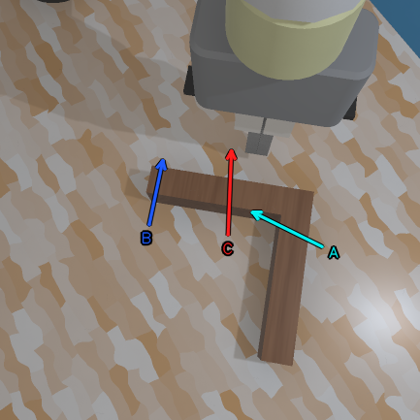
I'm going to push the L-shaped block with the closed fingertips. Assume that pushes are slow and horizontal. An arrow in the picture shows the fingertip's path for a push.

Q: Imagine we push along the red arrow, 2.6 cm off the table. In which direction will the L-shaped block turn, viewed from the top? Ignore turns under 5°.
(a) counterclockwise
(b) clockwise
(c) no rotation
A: b
